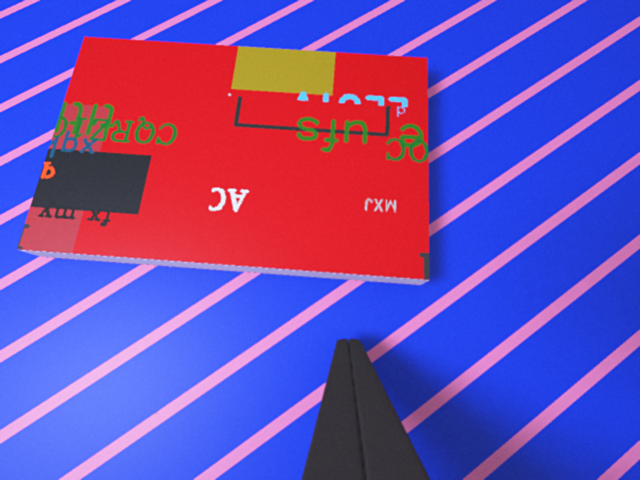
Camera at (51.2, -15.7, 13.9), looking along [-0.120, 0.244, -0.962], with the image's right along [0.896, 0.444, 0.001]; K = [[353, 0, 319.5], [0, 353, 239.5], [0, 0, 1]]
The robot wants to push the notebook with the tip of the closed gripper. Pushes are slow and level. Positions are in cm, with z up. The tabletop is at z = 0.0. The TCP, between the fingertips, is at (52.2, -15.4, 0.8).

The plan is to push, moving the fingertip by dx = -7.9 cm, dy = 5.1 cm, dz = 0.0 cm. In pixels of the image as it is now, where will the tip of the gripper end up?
(228, 143)

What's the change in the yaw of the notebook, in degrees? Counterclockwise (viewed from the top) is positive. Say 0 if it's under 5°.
0
